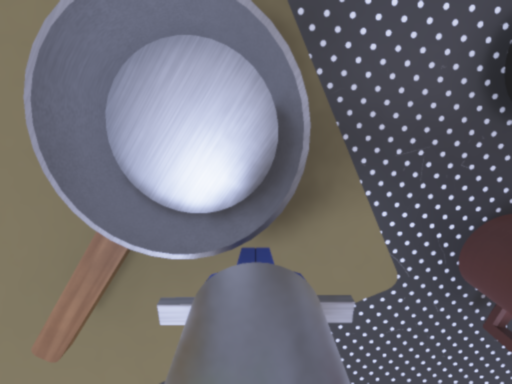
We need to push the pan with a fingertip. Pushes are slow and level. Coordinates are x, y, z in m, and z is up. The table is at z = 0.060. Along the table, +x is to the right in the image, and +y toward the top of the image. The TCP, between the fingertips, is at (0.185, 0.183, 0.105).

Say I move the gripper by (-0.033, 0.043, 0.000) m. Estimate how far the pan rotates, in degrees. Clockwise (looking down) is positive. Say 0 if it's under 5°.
0
